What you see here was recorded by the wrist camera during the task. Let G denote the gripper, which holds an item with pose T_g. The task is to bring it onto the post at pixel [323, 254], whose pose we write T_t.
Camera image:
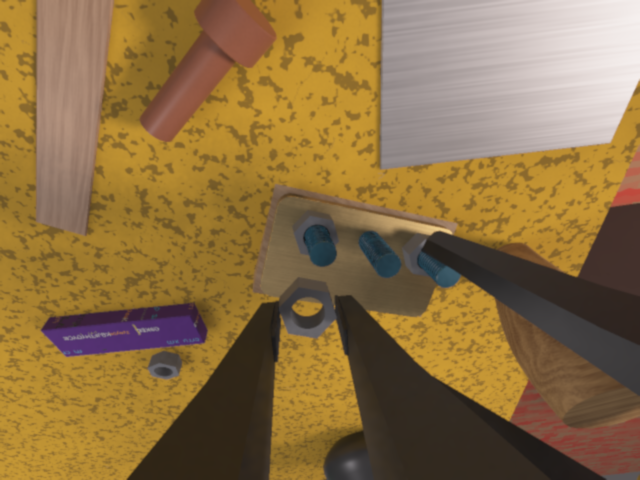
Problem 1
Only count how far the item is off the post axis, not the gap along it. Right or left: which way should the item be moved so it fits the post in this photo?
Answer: right
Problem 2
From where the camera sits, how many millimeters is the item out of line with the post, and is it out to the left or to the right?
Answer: 12 mm, to the left
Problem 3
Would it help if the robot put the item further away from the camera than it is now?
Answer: No
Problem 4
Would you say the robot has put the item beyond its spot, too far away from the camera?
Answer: Yes
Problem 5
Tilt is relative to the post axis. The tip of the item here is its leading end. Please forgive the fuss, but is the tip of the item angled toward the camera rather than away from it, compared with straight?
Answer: No
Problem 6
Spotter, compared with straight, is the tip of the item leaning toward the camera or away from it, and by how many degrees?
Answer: Away from the camera, 6.2°
